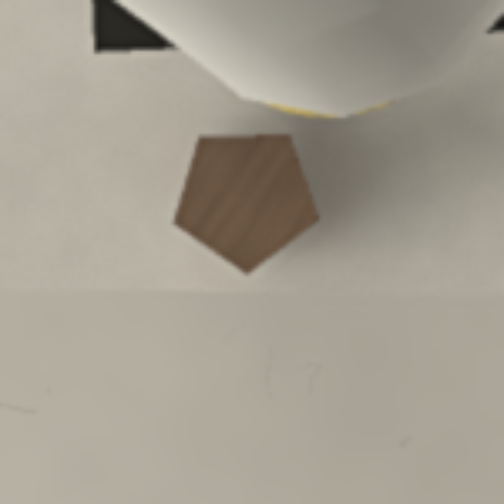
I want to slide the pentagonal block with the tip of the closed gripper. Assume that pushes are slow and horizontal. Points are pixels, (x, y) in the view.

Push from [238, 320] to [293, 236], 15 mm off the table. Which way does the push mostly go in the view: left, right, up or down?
up

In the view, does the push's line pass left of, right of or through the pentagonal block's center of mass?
Right of it

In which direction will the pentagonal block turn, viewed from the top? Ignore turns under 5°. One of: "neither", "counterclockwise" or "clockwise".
counterclockwise
